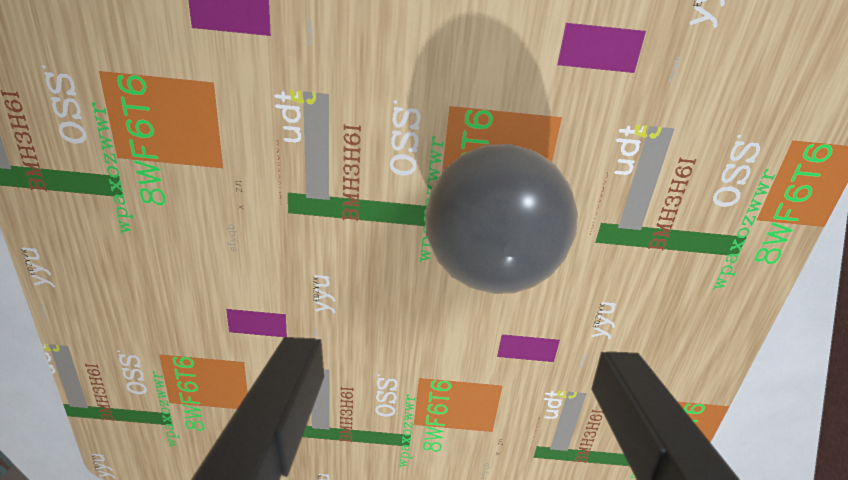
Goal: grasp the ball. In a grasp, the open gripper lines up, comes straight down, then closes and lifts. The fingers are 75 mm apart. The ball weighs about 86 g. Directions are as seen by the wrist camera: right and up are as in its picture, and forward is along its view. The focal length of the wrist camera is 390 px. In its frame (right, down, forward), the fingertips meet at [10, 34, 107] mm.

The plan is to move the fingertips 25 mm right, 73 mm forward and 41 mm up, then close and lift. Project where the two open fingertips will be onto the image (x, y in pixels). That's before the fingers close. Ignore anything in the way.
[418, 220] and [580, 227]

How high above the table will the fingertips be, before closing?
26 mm

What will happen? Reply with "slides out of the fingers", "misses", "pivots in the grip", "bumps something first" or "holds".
holds

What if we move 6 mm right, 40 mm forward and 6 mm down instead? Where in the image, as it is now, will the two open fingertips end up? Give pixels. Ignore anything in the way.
[365, 340] and [563, 349]

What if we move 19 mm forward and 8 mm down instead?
[338, 366] and [569, 376]

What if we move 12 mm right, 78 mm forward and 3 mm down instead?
[390, 315] and [547, 322]

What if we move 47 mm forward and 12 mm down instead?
[353, 352] and [543, 360]

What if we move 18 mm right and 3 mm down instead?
[389, 368] and [661, 380]
